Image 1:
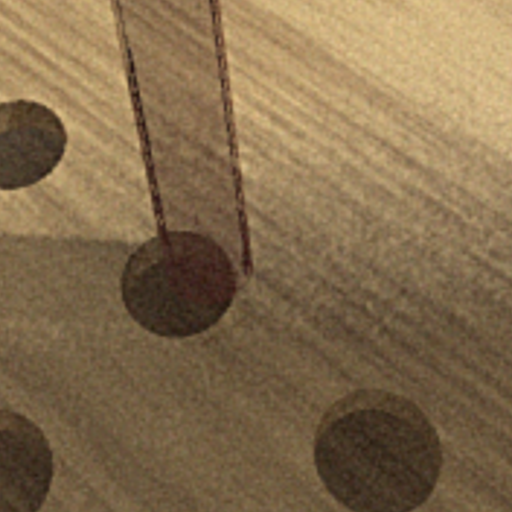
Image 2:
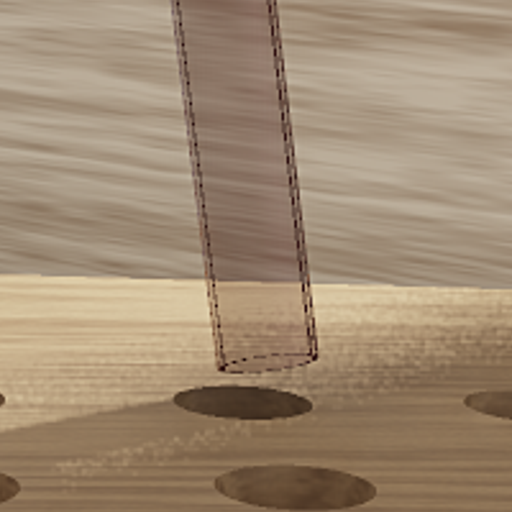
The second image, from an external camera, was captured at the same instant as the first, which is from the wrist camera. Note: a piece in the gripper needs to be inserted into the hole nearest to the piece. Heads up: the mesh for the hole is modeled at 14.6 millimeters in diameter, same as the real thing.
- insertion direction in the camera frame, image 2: [-0.08, 0.97, 0.21]
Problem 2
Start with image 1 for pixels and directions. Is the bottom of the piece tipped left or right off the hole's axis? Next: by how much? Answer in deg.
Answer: 2° right
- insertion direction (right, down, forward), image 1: [0.05, 0.63, 0.78]
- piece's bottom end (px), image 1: (209, 267)
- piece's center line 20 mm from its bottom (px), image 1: (191, 158)
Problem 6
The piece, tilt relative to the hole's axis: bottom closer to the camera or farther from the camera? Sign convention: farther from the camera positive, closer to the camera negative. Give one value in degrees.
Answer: -11
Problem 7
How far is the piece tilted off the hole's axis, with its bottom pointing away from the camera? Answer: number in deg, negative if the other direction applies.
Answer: -11
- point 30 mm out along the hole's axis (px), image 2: (258, 114)
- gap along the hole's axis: 3.6 mm
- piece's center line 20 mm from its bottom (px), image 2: (244, 174)
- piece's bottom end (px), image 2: (268, 363)
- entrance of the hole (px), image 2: (243, 402)
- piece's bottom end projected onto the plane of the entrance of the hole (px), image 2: (266, 395)
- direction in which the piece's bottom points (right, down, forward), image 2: [0.10, 0.98, 0.16]
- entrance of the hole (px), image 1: (178, 282)
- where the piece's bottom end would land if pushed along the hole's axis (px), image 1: (210, 280)
